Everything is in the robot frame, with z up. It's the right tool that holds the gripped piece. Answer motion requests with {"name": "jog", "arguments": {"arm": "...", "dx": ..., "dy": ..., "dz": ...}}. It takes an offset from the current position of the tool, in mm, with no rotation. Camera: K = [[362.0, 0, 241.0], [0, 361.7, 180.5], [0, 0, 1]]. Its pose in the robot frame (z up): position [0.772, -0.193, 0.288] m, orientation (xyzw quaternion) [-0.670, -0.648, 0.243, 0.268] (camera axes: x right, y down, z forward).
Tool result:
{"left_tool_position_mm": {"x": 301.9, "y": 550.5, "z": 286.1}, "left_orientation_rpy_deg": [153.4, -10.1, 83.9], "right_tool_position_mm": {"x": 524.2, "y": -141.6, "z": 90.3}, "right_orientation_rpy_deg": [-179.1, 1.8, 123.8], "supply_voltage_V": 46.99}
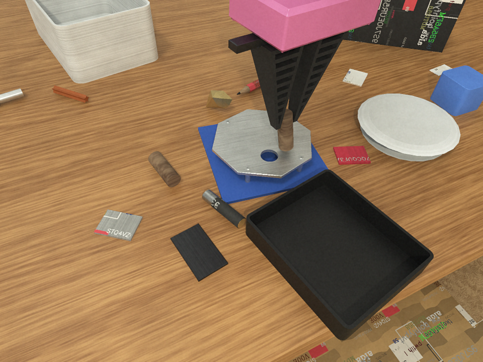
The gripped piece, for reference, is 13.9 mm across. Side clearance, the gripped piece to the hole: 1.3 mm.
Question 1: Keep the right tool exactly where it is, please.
{"name": "jog", "arguments": {"arm": "right", "dx": 0.0, "dy": 0.0, "dz": 0.0}}

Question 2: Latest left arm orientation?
[153.4, -10.1, 83.9]
